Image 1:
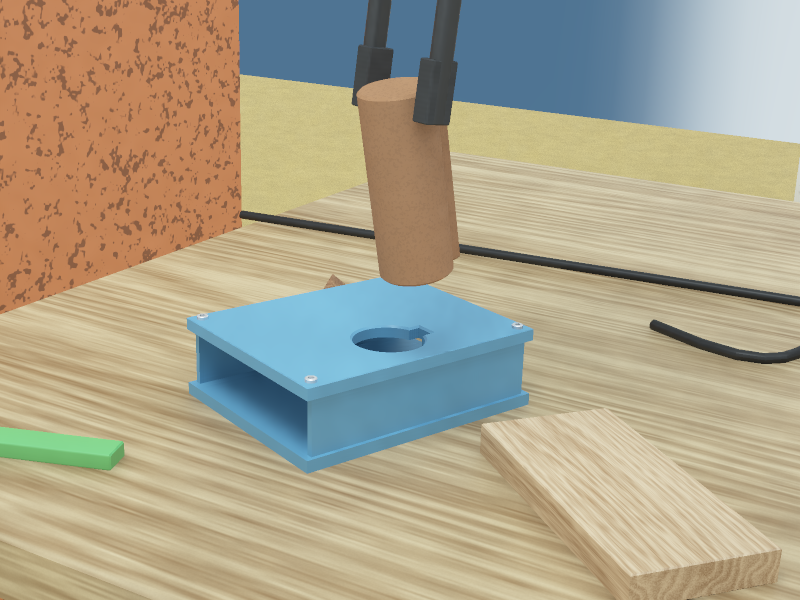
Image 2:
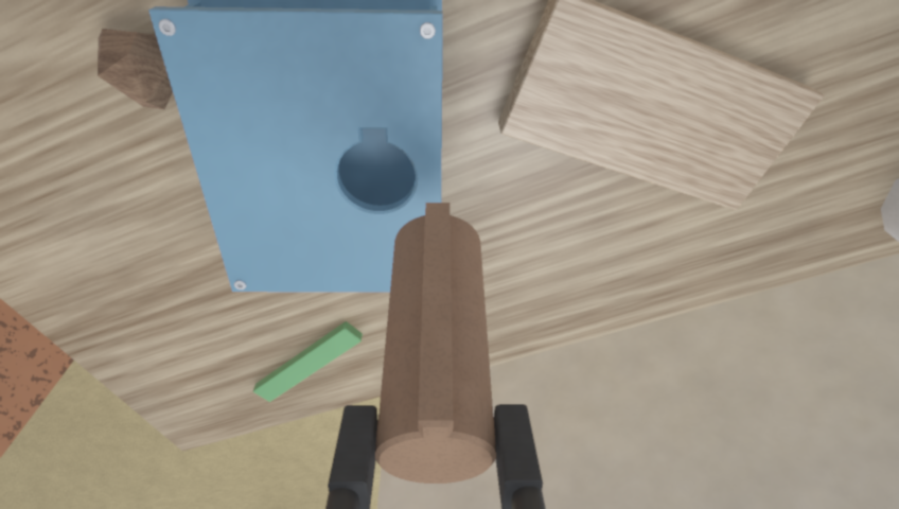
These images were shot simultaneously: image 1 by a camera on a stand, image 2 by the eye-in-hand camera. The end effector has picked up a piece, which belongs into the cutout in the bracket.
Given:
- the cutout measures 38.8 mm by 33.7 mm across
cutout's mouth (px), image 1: (388, 338)
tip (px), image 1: (416, 272)
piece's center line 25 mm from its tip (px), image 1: (410, 218)
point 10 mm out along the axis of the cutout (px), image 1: (389, 317)
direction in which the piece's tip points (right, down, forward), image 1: [0.11, 0.90, 0.42]
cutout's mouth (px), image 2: (376, 178)
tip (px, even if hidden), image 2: (437, 244)
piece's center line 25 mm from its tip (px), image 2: (437, 295)
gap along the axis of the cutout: 40.1 mm
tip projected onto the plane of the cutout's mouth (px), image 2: (437, 191)
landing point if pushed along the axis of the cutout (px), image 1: (413, 358)

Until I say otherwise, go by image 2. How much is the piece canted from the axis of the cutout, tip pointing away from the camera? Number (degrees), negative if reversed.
-10

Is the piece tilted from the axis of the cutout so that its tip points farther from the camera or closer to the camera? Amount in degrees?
10° closer

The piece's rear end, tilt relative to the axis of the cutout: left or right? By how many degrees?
1° right

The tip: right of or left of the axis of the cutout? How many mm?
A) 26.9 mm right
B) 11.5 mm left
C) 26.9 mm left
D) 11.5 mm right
A

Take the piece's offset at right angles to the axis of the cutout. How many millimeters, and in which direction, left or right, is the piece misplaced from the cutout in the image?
26.9 mm, right

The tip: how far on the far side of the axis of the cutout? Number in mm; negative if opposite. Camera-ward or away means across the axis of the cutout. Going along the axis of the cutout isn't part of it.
2.8

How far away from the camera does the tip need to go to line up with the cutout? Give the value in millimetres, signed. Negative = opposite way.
-2.8

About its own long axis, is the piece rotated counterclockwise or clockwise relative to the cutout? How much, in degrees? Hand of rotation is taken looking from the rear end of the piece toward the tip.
0°

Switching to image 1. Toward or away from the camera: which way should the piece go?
Away from the camera

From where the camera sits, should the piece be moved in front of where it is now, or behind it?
behind

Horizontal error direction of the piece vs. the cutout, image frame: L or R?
R

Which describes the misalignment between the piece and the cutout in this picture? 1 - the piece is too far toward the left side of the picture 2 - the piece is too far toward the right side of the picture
2
